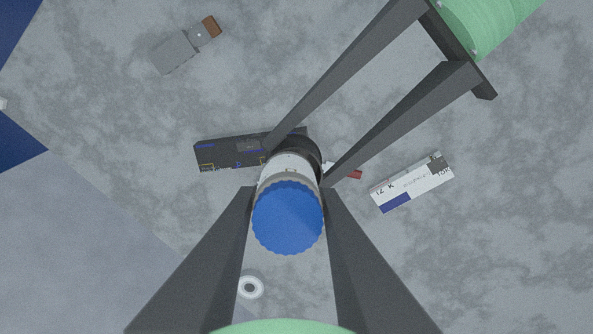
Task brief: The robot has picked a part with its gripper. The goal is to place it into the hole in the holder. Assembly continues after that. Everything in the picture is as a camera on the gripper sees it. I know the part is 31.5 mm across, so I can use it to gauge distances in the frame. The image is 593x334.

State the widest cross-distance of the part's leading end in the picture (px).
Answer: 46 px
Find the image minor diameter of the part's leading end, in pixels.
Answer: 44 px
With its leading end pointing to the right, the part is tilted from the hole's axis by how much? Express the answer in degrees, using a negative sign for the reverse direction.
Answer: 0
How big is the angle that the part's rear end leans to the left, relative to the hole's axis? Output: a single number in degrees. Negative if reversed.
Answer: 0
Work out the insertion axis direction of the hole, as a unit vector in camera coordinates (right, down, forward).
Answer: [-0.01, -0.31, 0.95]
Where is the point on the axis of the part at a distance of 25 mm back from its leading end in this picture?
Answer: [287, 188]
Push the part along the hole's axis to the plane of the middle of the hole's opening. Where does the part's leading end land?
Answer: [287, 175]
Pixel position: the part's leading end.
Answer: [287, 176]
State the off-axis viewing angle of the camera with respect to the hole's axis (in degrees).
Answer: 19°
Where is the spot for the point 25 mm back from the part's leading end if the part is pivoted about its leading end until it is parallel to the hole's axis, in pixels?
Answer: [287, 192]
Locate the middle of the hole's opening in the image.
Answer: [294, 175]
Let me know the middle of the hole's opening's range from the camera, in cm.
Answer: 23.6 cm
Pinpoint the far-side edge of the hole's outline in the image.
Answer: [293, 200]
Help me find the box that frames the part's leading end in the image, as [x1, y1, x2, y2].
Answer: [264, 154, 310, 198]
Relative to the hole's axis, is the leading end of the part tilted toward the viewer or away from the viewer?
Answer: Away
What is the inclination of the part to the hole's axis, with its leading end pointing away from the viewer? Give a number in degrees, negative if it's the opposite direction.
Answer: 4
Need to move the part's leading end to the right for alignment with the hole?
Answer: Yes
